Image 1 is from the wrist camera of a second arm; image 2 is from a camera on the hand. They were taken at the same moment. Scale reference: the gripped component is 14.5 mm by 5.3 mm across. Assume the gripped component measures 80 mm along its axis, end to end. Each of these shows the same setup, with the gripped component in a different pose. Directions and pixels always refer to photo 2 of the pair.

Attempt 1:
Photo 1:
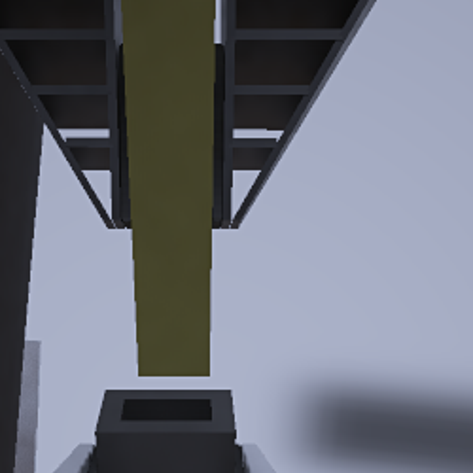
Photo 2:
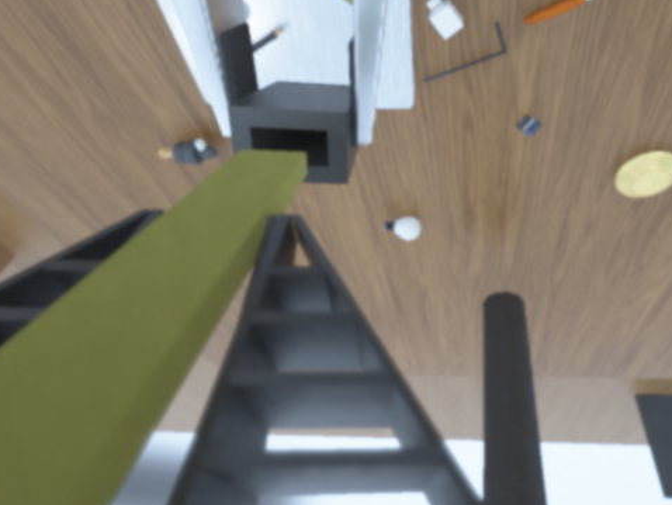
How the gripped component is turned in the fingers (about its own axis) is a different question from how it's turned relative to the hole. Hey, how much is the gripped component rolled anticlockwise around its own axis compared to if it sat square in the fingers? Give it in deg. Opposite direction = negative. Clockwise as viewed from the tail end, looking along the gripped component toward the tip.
0
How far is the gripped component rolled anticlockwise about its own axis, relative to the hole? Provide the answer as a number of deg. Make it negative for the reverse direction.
0
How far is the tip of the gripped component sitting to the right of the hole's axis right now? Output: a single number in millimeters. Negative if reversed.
-1.7

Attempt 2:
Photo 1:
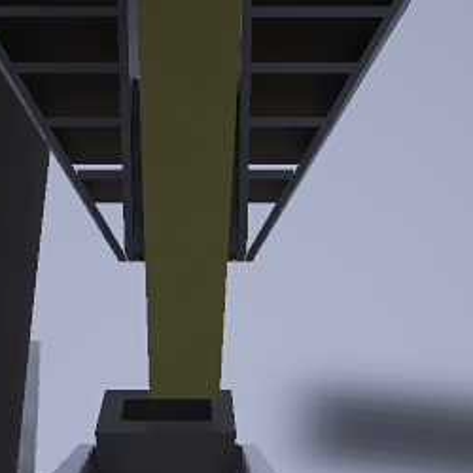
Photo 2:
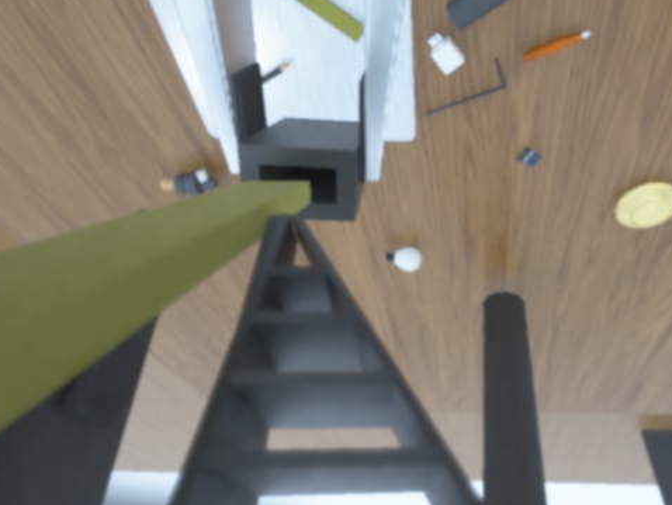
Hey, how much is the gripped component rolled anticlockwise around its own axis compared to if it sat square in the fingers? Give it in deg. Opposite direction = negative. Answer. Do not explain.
+2
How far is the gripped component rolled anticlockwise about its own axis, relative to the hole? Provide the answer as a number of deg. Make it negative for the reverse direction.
+2
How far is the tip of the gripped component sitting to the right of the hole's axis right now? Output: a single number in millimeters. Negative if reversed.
-3.7

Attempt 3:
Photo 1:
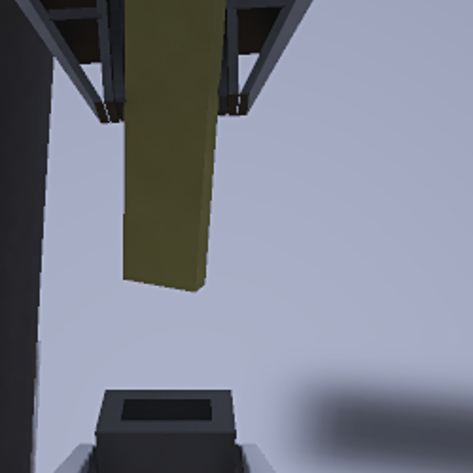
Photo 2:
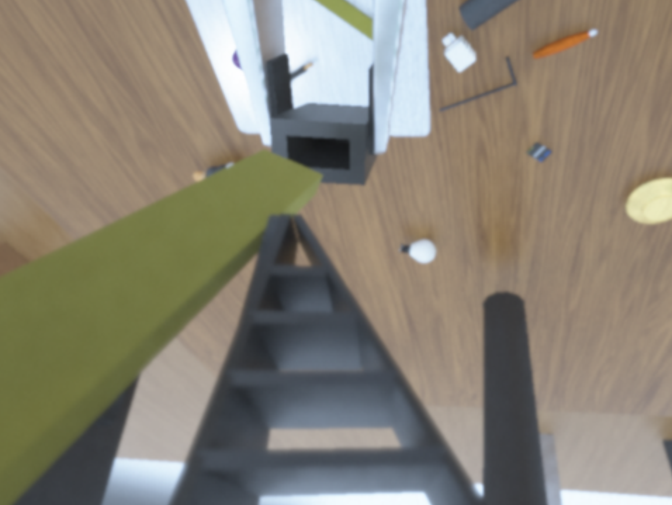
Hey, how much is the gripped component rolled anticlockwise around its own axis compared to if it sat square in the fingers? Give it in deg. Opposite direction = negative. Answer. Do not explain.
-21
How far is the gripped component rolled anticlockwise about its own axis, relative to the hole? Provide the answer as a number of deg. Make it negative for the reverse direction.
-21
